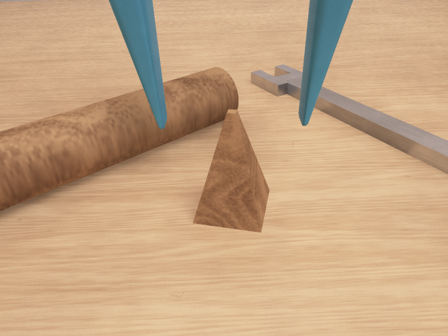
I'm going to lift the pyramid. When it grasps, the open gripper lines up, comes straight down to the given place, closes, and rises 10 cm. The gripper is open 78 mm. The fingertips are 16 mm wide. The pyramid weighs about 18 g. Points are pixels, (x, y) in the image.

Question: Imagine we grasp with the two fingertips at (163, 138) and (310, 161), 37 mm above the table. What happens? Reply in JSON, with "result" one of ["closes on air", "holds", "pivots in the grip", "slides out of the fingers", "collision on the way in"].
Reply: {"result": "holds"}
